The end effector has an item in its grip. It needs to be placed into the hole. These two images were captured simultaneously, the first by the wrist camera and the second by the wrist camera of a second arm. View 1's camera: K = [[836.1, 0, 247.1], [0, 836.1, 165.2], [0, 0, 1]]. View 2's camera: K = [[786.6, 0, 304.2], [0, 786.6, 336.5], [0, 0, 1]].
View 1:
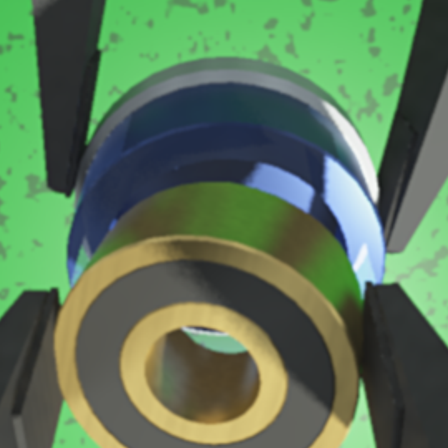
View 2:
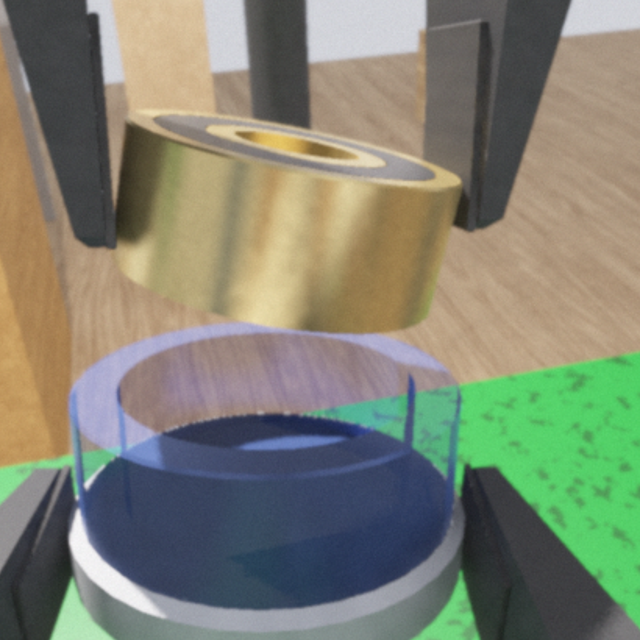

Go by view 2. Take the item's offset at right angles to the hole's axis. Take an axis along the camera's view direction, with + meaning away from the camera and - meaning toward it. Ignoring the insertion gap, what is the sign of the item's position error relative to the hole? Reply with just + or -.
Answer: -
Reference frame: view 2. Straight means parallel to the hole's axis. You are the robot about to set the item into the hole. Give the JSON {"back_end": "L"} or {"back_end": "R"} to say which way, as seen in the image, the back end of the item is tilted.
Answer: {"back_end": "R"}
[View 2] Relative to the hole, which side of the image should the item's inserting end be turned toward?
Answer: Right
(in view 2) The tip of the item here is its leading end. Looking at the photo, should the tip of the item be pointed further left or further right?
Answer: It should be pointed further right.
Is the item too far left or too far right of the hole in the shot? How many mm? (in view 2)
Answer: Right, 0.8 mm
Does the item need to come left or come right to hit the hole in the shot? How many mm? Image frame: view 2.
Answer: Left, 0.8 mm
